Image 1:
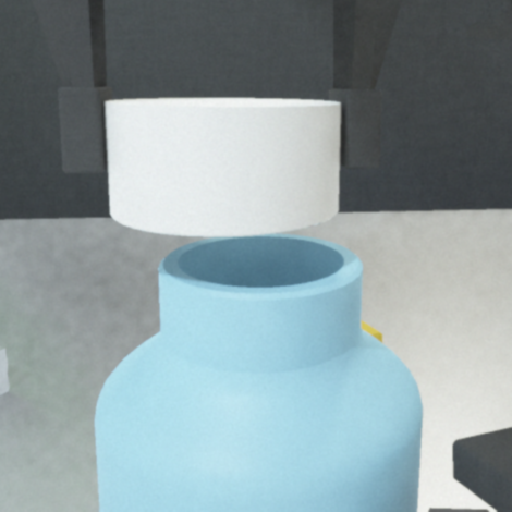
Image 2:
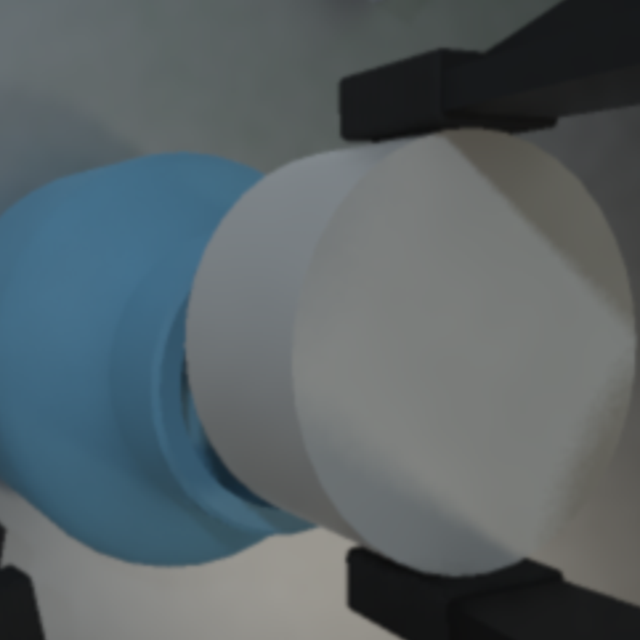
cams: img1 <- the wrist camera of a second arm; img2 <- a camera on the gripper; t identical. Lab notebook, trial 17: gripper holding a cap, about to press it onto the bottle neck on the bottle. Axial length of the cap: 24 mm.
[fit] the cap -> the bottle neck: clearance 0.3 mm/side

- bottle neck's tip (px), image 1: (261, 258)
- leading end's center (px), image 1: (227, 207)
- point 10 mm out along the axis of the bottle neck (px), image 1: (261, 216)
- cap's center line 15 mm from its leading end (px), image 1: (226, 142)
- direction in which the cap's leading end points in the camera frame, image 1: [-0.01, 0.98, 0.18]
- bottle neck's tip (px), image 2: (293, 381)
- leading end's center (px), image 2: (346, 335)
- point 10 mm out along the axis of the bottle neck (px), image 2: (334, 390)
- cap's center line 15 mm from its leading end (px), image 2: (423, 344)
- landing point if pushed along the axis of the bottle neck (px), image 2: (295, 329)
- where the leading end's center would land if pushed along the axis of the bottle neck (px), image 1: (227, 259)
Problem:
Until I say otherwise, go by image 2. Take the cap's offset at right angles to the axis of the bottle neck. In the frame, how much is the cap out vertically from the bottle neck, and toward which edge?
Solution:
8 mm, toward the top edge
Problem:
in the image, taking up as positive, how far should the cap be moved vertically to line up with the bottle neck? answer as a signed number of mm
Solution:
-8 mm
